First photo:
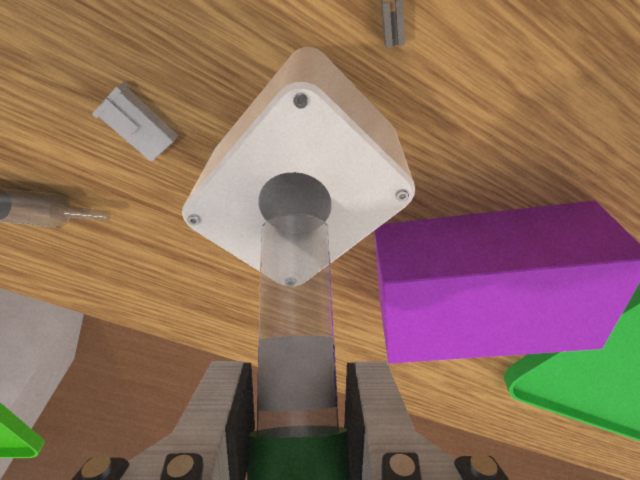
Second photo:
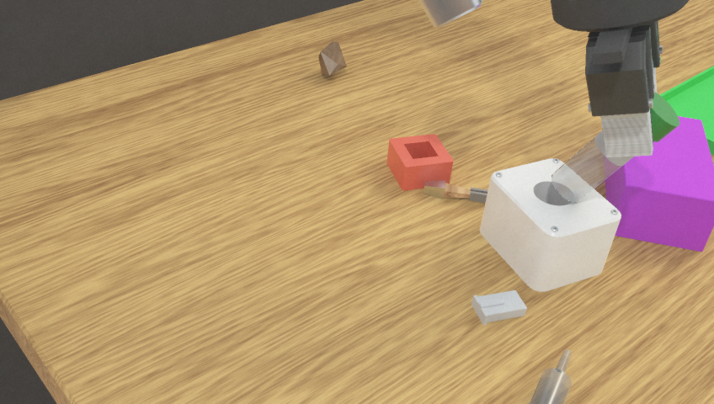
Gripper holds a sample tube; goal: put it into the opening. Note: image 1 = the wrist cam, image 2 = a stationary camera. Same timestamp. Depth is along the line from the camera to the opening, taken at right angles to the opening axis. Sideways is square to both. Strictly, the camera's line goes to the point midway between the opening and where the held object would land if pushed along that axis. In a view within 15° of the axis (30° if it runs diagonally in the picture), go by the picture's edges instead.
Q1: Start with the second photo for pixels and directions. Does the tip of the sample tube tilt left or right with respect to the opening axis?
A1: left
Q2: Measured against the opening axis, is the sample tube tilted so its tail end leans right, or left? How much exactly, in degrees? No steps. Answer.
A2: right, 30.0 degrees
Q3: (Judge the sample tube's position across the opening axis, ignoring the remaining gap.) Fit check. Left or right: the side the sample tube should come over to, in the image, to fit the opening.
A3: Left
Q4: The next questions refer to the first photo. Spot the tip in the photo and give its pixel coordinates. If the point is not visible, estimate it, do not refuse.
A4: (294, 226)
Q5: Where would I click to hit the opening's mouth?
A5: (295, 204)
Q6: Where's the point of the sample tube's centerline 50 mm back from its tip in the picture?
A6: (297, 392)
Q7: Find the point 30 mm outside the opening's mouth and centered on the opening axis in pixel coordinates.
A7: (286, 267)
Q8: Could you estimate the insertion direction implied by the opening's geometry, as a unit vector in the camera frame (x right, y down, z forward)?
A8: [0.02, -0.63, 0.77]
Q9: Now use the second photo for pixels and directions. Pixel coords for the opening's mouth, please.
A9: (553, 193)
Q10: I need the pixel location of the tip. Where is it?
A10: (564, 188)
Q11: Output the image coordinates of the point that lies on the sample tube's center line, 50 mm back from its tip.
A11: (628, 134)
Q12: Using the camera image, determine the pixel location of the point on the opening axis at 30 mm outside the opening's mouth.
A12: (565, 150)
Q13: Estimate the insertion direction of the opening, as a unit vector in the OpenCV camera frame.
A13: [-0.07, 0.79, 0.61]
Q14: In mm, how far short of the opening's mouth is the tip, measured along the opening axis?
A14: 5.1 mm
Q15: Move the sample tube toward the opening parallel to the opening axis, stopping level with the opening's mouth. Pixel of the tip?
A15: (562, 195)
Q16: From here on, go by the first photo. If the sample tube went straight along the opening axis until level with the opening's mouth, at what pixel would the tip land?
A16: (296, 217)
